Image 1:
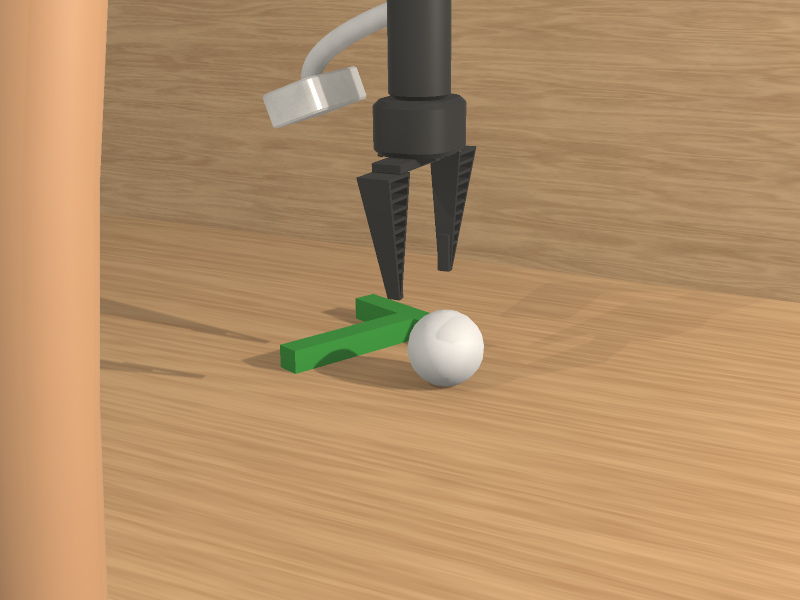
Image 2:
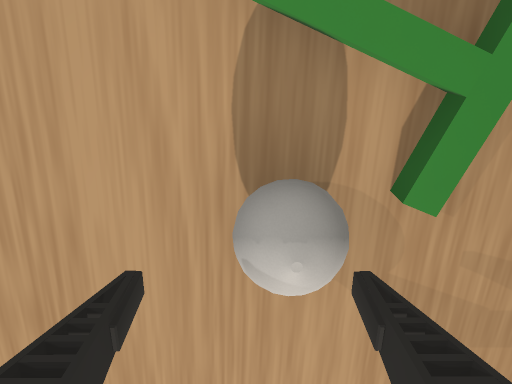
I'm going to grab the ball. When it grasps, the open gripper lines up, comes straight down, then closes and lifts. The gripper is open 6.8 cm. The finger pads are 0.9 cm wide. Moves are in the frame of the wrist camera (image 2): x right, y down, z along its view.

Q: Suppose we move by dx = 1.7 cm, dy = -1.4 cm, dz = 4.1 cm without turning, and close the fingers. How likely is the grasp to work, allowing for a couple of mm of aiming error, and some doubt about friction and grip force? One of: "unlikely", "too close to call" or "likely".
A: too close to call

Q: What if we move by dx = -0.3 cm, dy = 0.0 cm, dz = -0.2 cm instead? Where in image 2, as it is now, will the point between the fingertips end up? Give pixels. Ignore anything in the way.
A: (240, 283)

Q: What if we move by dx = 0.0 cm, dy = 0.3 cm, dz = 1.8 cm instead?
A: (249, 278)

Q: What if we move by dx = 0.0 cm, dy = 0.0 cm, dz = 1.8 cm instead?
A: (249, 270)
